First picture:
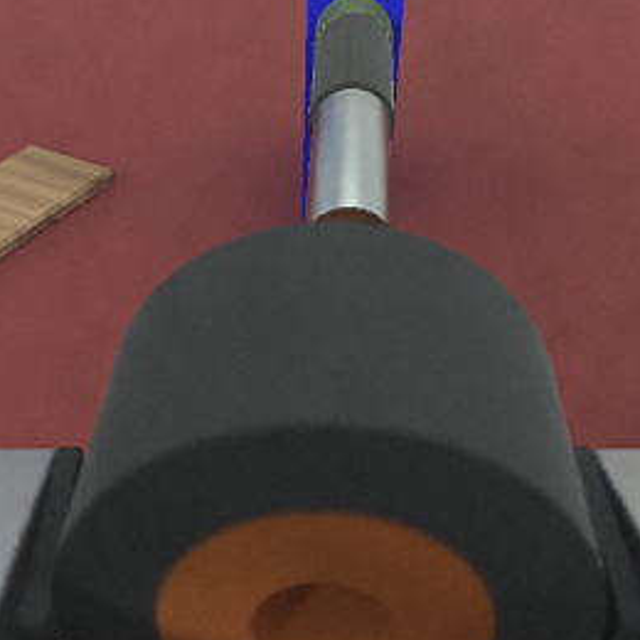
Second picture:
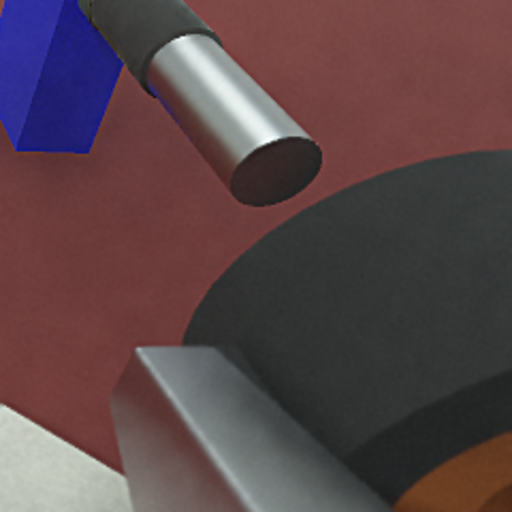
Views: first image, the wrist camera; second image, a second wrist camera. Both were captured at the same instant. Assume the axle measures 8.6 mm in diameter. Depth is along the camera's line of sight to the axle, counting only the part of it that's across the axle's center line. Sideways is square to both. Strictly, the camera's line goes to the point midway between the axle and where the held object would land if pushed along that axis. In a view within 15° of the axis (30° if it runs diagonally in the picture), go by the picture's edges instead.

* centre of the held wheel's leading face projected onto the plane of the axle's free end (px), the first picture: x=335, y=248
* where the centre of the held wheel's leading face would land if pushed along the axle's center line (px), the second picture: x=263, y=173
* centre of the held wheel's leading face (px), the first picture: x=329, y=409
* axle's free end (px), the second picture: x=275, y=172
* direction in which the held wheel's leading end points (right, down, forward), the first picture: [0.06, -0.67, 0.74]
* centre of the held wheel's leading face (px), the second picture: x=383, y=312
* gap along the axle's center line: 22.9 mm
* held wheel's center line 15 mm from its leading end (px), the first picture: x=325, y=561
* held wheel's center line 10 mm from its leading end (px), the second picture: x=457, y=394
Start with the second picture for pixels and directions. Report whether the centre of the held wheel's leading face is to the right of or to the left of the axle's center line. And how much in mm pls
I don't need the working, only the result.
0.8 mm left
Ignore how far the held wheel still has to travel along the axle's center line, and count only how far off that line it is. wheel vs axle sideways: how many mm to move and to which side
0.8 mm, right
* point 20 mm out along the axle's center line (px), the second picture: x=379, y=291
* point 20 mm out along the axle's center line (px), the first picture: x=345, y=385
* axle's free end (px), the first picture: x=348, y=248
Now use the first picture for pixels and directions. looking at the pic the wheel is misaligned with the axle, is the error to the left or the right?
to the left
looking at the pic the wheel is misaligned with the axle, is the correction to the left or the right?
to the right
